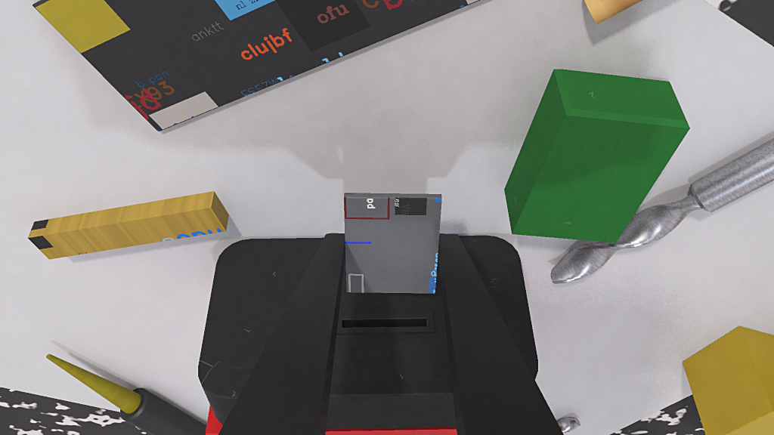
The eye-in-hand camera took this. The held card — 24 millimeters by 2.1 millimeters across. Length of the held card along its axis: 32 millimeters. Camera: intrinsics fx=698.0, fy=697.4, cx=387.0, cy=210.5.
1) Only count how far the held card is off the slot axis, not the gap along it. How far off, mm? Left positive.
-1.8 mm

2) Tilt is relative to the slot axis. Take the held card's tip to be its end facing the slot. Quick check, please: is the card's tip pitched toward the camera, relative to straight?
Yes
